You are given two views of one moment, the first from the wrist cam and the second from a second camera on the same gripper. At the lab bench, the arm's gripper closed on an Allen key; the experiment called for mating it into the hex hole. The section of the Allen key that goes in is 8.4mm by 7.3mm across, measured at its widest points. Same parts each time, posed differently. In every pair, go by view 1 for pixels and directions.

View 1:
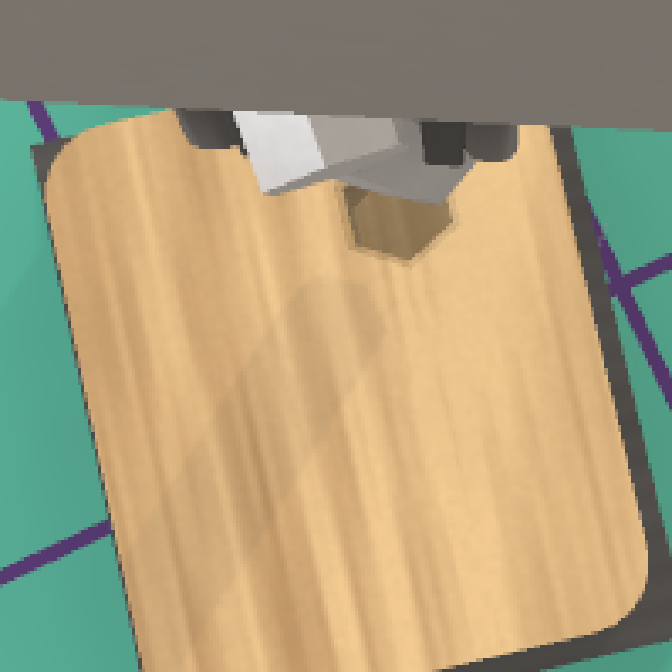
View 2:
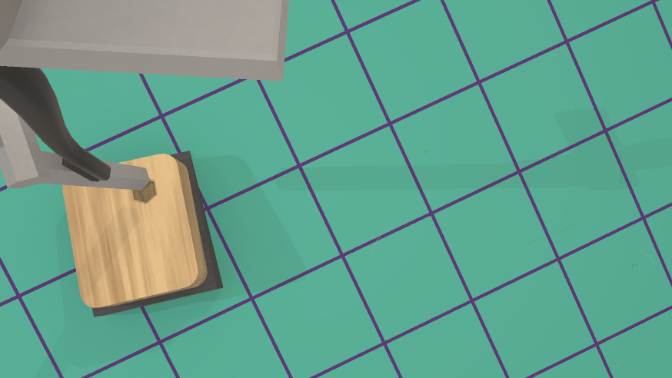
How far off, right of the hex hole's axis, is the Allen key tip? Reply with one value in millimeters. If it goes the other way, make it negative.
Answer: 2.5

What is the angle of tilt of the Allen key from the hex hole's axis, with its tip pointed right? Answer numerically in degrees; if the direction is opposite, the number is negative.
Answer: 2

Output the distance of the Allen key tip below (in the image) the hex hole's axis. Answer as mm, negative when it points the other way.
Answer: -2.2

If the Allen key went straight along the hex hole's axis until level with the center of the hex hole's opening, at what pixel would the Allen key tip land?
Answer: (429, 176)

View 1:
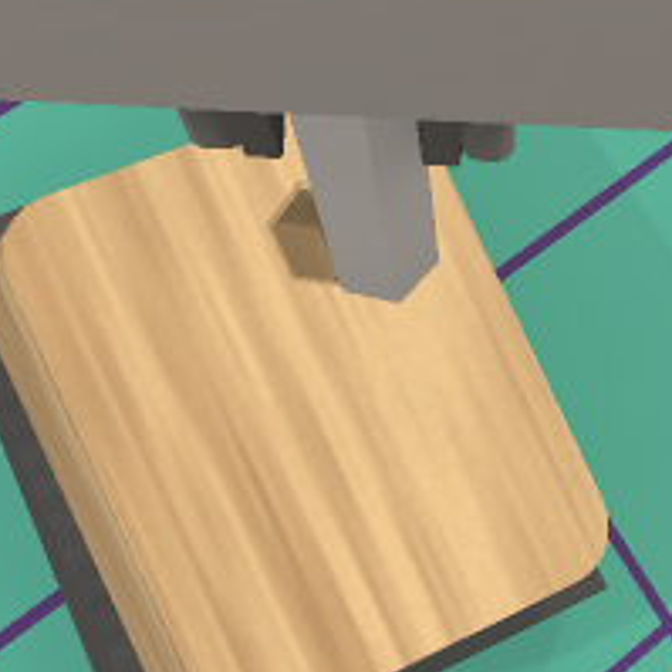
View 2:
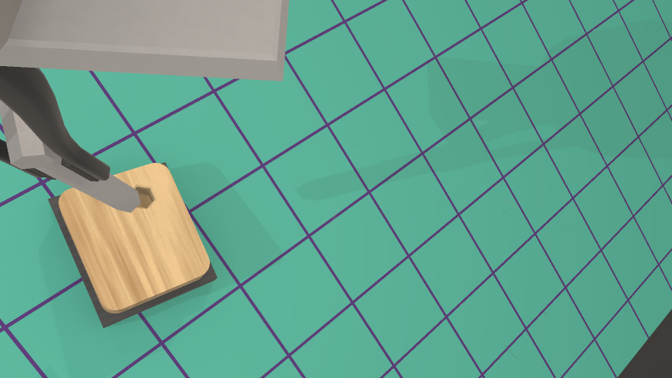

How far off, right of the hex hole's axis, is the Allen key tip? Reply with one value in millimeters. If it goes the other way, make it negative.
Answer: -4.1

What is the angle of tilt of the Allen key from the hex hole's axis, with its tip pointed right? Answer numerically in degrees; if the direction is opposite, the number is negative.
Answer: 21

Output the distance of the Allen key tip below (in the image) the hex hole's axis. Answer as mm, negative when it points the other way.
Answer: 10.0

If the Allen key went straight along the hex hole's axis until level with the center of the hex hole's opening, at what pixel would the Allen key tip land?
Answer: (272, 343)
